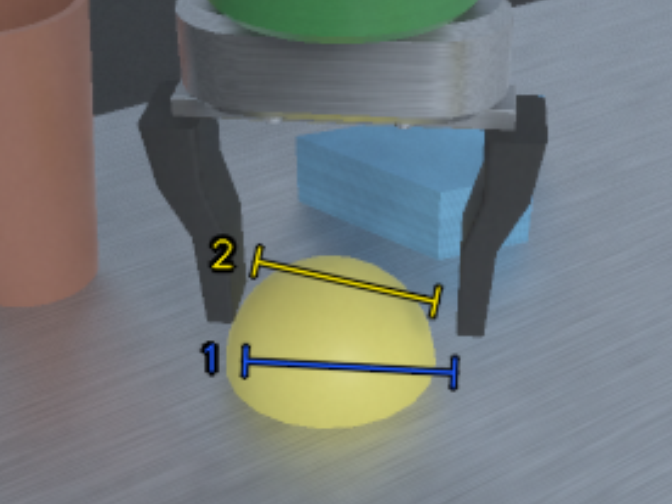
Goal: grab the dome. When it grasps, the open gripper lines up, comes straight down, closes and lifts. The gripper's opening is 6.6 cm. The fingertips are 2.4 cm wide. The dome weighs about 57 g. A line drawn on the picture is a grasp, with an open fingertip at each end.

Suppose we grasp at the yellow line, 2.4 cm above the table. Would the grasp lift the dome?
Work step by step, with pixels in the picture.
Open fingertips: [256, 261] and [435, 301]
Way in: clear.
The fingers overlap it by 1.1 cm from their tips.
They meet a corner or a slope.
That's too steep for friction to hold.
Answer: No.
